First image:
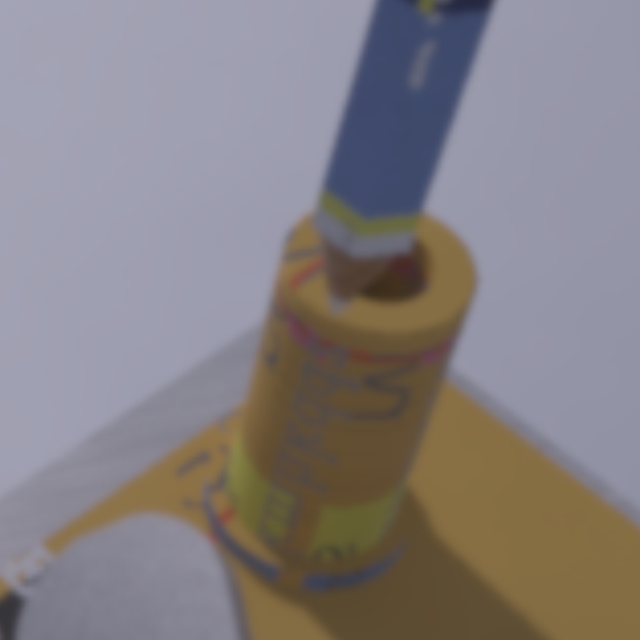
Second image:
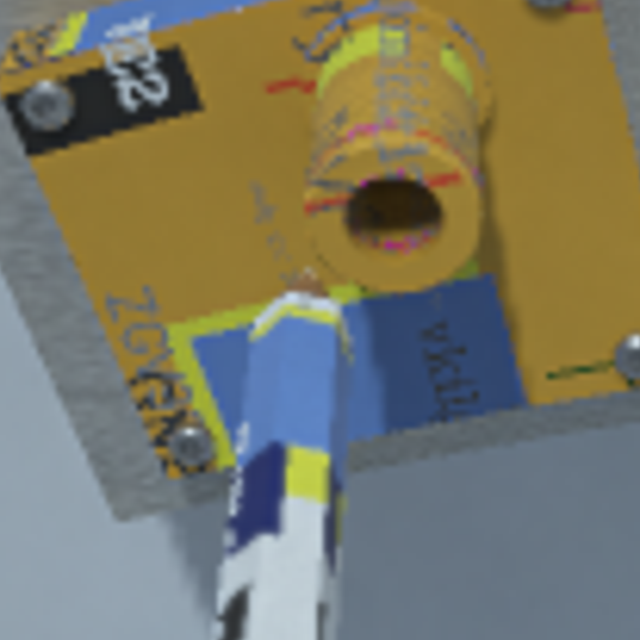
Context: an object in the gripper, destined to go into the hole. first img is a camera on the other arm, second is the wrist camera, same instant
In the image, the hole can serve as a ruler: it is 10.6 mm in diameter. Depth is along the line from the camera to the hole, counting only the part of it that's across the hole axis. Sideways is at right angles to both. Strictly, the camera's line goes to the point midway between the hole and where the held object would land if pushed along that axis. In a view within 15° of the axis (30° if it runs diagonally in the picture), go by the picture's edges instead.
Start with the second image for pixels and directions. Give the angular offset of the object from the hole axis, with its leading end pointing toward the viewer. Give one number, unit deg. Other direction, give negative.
1
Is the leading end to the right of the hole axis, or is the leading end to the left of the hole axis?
left
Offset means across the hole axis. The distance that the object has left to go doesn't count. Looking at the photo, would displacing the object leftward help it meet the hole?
No
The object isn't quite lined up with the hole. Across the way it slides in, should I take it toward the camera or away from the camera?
toward
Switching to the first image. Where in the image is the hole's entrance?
x=380, y=262
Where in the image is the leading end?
x=336, y=310
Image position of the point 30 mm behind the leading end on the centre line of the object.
x=413, y=67
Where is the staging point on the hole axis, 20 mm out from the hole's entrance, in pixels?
x=428, y=106
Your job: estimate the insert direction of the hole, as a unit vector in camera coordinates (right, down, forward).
[0.01, 0.63, 0.78]
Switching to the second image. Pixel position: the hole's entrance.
x=394, y=220
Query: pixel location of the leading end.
x=308, y=272
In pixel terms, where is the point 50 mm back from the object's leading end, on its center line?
x=282, y=556
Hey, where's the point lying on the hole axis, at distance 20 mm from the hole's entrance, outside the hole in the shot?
x=392, y=309
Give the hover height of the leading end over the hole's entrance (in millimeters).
2 mm
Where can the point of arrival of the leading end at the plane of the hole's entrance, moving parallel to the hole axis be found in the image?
x=309, y=262
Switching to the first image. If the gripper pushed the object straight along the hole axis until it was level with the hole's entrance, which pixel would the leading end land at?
x=331, y=328
